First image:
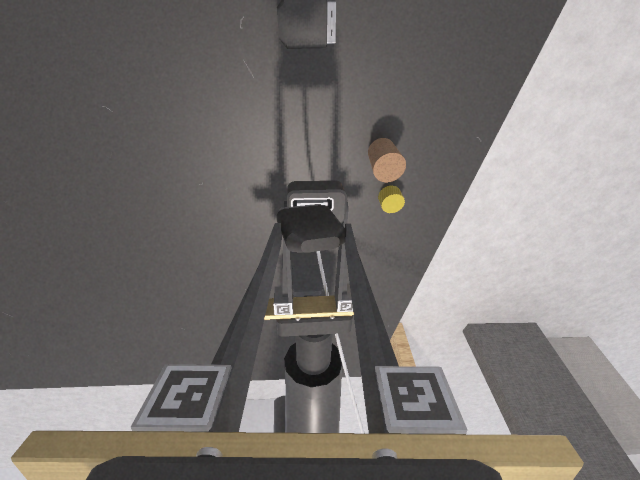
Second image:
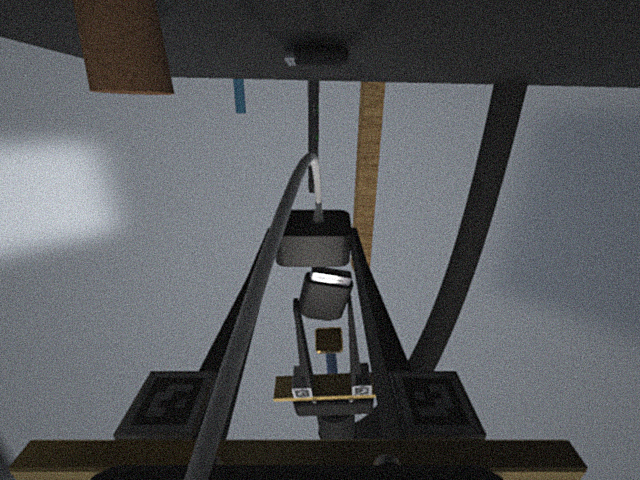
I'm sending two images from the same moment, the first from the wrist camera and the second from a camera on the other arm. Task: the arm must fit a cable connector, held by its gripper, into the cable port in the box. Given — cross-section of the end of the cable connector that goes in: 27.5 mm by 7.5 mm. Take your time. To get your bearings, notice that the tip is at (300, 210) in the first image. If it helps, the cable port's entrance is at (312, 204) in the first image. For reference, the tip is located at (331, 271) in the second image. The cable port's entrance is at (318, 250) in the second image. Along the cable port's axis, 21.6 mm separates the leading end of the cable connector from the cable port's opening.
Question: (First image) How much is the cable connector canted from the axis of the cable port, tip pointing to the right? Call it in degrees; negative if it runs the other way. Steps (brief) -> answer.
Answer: Tip at (300, 210)
30 mm back along its center line: (313, 231)
If it were straight, that would be at (302, 231)
The difference has a component of 10.7 px to the right
At about 1.79 px/mm, that's 10.7 / 1.79 = 6.0 mm
Its tail end leans asin(6.0 / 30) = 12° that way, so its tip points to the left
Answer: -12
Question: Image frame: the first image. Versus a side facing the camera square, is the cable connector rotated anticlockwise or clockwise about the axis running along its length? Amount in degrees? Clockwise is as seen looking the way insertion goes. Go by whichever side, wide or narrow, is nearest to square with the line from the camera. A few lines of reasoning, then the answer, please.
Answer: Across its tip, its midline runs from (279, 213) to (321, 208)
Square to the camera, that would run from (282, 221) to (319, 200)
So it's rolled about 26° clockwise
Answer: 26° clockwise
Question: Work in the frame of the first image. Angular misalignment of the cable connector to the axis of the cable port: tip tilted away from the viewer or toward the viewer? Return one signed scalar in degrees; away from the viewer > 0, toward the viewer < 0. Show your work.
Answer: Tip at (300, 210)
30 mm back along its center line: (313, 231)
If it were straight, that would be at (302, 231)
The difference has a component of 1.5 px away from the viewer
At about 1.6 px/mm, that's 1.5 / 1.6 = 0.9 mm
Its tail end leans asin(0.9 / 30) = 2° that way, so its tip points toward the viewer
Answer: -2
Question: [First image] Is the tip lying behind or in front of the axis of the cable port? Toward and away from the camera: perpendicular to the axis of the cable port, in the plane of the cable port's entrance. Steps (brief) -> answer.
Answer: The first image: tip at (300, 210), cable port at (312, 204)
The second image: tip at (331, 271), cable port at (318, 250)
Let g be the gap along the axis, d the offset away from the first image's camera, and s the offset to the right in the first image
s ≈ -8.2 mm
In the first image it looks 2.7 mm out along the axis: 0.37 g + 0.93 d + 0.05 s = 2.7
In the second image it looks 13.9 mm out along the axis: 0.78 g + 0.63 d - 0.06 s = 13.9
Solving: g = 21.3 mm, d = -5.1 mm
Answer: in front
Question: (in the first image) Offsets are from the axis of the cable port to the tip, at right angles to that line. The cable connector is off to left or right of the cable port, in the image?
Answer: Left
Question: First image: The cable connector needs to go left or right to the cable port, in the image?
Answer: Right
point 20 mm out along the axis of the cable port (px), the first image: (314, 216)
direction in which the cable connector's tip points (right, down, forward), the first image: [-0.28, -0.47, 0.84]
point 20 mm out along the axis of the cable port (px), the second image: (318, 274)
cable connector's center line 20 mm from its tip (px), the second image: (325, 292)
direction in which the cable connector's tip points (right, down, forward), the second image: [0.20, -0.79, -0.58]
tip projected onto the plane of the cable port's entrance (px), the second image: (332, 246)
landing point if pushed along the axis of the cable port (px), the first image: (300, 199)
